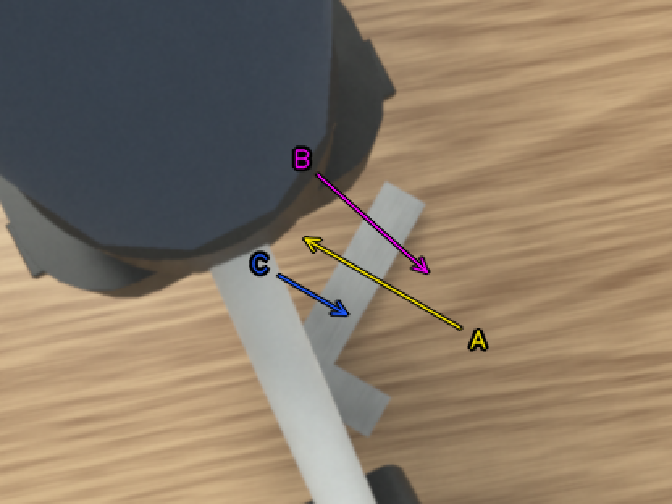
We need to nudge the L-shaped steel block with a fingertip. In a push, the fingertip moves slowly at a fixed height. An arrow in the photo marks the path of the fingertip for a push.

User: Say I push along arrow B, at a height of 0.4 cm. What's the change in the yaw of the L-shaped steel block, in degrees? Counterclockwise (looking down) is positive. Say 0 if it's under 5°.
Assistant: -36
